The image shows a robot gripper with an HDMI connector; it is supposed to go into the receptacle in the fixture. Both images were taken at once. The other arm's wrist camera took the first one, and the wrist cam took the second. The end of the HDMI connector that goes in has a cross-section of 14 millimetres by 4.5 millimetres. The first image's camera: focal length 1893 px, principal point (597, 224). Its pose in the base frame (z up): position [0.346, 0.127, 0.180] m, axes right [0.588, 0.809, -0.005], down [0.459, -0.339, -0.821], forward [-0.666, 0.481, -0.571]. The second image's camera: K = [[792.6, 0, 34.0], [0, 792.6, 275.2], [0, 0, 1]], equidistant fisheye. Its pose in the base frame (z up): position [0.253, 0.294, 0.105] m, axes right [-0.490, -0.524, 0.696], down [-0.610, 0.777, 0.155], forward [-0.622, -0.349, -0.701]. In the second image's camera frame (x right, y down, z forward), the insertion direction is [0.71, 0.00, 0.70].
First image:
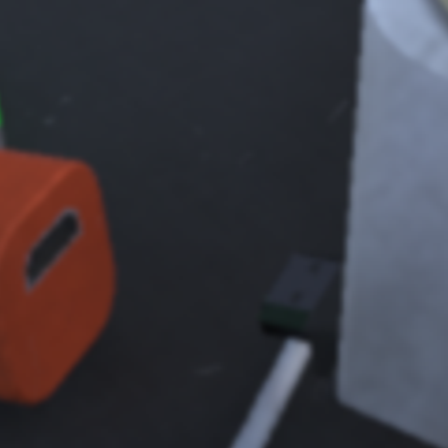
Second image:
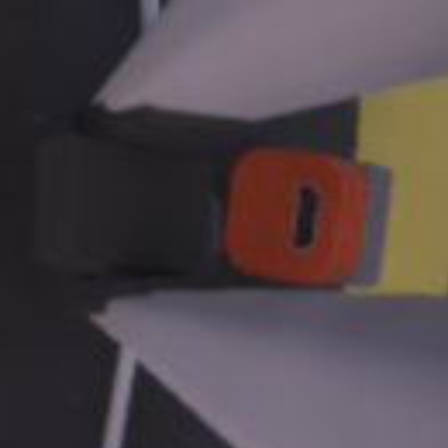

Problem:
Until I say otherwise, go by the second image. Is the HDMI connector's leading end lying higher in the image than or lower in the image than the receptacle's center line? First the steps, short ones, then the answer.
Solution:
Tip at (212, 227), receptacle at (306, 217)
Gap along the axis ≈ 32.7 mm
Pushed straight in, it lands at (288, 234)
Its miss has a component of 18.5 px down in the image
Scale that way ≈ 4.39 px/mm
Offset = 18.5 / 4.39 = 4.2 mm
Answer: Lower

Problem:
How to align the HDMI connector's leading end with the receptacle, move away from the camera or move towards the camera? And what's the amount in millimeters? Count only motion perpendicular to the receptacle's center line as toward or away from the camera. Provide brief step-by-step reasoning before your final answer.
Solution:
The second image: tip at (212, 227), receptacle at (306, 217)
The first image: tip at (280, 287), receptacle at (51, 245)
Let g be the gap along the axis, d the offset away from the second image's camera, and s the offset downward in the second image
s ≈ 4.2 mm
In the second image it looks 17.9 mm out along the axis: 0.44 g + 0.9 d - 0.02 s = 17.9
In the first image it looks 31.5 mm out along the axis: 0.88 g + 0.31 d + 0.37 s = 31.5
Solving: g = 32.6 mm, d = 4.0 mm
Answer: Towards, 4.0 mm

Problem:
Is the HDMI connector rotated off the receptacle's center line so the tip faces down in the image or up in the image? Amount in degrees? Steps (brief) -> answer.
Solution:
Tip at (212, 227)
30 mm back along its center line: (117, 208)
If it were straight, that would be at (116, 218)
The difference has a component of 10.3 px up in the image
At about 6.02 px/mm, that's 10.3 / 6.02 = 1.7 mm
Its rear end leans asin(1.7 / 30) = 3° that way, so its tip points down in the image
Answer: Down, 3°

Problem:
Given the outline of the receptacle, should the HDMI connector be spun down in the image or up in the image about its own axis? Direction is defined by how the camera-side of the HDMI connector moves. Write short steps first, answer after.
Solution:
Across its tip, its midline runs from (212, 262) to (213, 191)
Matched to the receptacle, that would run from (207, 262) to (218, 191)
So it's rolled about 9° up in the image
Answer: Down
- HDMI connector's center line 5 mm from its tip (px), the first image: (312, 294)
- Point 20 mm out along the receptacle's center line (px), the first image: (180, 267)
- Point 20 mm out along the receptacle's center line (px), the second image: (264, 211)
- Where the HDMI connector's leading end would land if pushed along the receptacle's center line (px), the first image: (71, 252)

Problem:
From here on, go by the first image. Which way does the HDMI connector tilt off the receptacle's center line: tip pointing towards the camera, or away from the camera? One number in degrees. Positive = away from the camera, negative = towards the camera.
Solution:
3
